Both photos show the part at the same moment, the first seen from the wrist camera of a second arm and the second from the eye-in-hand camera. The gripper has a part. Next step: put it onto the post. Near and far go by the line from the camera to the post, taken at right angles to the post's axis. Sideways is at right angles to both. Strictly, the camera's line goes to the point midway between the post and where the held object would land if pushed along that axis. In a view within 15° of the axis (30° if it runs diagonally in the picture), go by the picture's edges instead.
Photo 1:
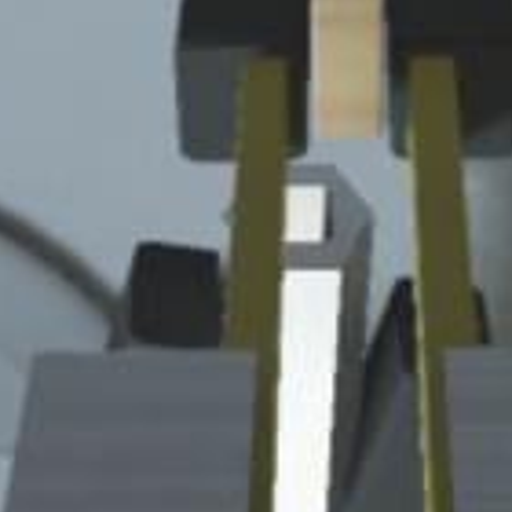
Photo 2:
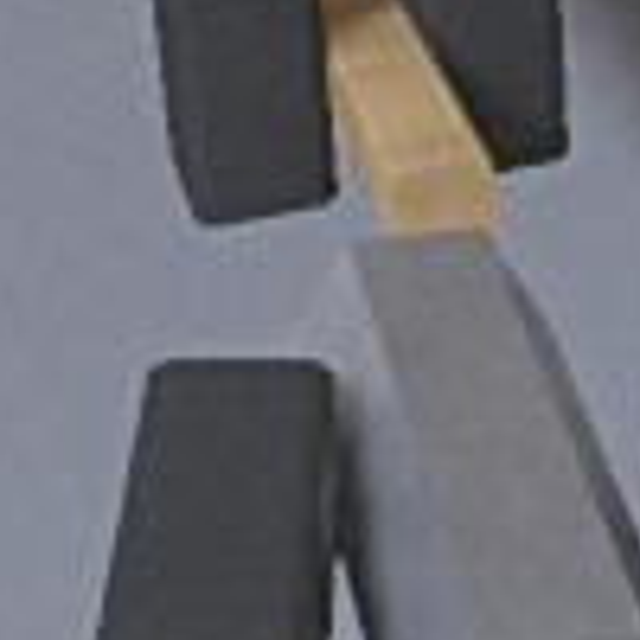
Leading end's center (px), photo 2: (415, 332)
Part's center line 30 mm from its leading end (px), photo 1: (287, 420)
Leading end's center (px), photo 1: (297, 213)
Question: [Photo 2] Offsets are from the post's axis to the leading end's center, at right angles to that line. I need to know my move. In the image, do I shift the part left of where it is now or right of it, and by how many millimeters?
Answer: Right of it, 4.8 mm
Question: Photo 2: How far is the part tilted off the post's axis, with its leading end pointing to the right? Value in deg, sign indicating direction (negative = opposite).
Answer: +3
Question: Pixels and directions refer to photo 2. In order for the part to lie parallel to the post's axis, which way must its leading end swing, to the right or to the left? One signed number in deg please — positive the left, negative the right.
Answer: +3
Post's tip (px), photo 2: (445, 211)
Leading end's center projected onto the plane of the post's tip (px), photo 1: (295, 114)
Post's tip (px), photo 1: (348, 111)
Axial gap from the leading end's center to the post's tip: 12.9 mm
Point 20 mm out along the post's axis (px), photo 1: (349, 263)
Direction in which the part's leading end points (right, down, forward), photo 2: [-0.24, -0.37, 0.90]
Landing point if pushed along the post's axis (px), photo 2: (365, 224)
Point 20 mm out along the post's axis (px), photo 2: (533, 382)
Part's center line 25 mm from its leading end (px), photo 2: (508, 596)
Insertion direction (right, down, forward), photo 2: [-0.29, -0.36, 0.89]
